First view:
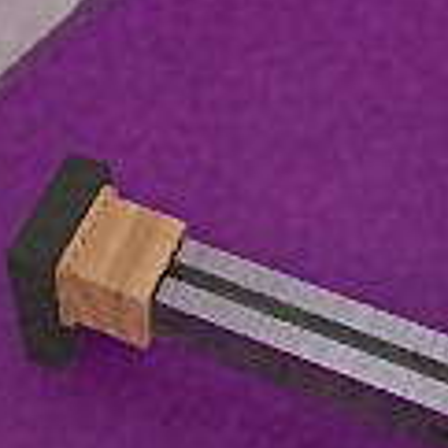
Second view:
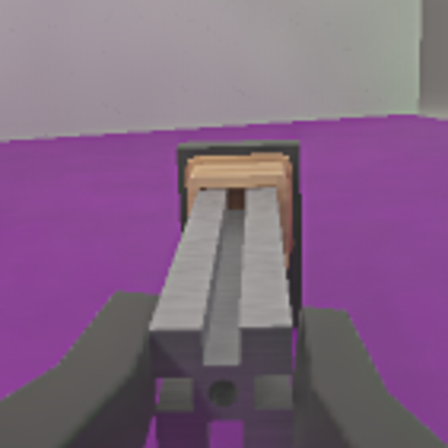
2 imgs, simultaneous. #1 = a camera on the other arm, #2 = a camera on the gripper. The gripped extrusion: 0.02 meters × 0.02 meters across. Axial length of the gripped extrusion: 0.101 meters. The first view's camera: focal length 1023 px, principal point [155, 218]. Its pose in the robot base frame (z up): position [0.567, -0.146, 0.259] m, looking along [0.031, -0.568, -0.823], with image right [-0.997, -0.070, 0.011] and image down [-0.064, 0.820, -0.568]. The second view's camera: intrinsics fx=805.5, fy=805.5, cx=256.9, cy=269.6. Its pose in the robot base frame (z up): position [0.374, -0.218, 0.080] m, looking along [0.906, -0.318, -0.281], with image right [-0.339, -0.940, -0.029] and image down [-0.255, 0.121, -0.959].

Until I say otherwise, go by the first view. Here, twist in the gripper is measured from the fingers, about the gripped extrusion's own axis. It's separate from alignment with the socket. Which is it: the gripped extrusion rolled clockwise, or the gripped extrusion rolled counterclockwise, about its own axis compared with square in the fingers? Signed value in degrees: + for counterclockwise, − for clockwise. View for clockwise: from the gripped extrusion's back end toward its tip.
+7

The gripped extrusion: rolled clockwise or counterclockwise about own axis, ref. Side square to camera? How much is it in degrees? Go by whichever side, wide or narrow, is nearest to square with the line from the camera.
clockwise, 29°

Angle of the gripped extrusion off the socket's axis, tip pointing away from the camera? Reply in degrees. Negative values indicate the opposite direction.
0
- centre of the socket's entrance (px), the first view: [165, 286]
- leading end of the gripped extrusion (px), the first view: [169, 288]
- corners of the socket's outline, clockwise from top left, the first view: [182, 235], [179, 276], [149, 337], [150, 297]
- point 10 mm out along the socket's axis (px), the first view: [201, 300]
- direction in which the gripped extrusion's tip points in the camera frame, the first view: [-0.91, -0.34, 0.22]
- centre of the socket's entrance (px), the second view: [238, 225]
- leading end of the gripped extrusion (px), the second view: [238, 226]
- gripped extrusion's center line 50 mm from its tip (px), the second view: [233, 284]
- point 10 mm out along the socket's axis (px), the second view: [237, 234]
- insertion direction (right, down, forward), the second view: [0.00, -0.28, 0.96]
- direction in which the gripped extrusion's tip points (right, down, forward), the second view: [0.00, -0.29, 0.96]
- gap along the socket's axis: 1.1 mm
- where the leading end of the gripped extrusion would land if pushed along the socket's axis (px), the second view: [238, 225]
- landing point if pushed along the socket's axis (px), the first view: [165, 286]

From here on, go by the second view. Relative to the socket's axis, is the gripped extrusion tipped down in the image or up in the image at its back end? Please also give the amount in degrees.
0°
